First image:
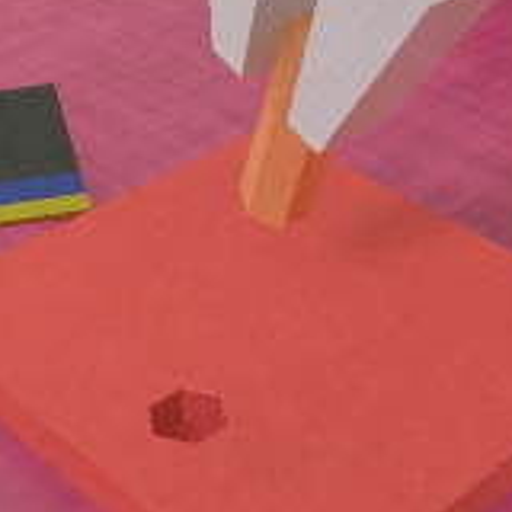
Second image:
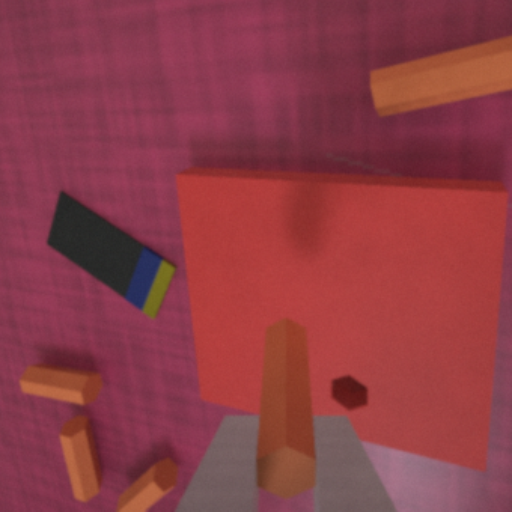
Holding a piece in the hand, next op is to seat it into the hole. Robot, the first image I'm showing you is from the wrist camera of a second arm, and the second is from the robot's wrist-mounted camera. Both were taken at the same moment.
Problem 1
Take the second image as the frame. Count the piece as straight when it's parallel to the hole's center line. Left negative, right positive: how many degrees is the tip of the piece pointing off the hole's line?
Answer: -17.8°
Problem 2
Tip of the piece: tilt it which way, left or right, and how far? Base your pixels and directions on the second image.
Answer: 17.8° to the right
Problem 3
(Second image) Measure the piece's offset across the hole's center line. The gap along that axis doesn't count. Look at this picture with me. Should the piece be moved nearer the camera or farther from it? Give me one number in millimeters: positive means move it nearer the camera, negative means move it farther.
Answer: -17.8 mm
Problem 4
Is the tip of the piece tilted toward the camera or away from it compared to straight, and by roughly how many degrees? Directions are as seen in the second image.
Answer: Away from the camera, 4.8°
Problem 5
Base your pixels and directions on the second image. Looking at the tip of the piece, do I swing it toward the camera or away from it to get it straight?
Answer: Toward
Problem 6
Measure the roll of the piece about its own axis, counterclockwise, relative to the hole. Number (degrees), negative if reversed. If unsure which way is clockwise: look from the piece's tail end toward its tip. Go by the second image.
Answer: -2.8
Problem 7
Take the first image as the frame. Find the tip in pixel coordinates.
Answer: [274, 200]
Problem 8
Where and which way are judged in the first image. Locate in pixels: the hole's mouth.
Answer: [188, 414]
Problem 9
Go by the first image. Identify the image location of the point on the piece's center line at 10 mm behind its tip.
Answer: [295, 137]
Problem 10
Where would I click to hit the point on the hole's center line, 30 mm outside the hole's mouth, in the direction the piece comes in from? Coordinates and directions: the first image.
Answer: [176, 166]
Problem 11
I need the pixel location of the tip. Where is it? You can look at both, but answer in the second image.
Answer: [286, 337]
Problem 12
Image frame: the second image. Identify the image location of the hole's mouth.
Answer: [349, 393]
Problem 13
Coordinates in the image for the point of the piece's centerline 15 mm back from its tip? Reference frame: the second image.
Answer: [286, 407]
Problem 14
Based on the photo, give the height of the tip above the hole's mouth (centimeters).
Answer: 1.24
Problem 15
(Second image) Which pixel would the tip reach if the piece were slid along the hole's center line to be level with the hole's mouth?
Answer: [304, 299]
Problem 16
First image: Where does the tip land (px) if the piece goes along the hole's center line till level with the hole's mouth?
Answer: [274, 290]
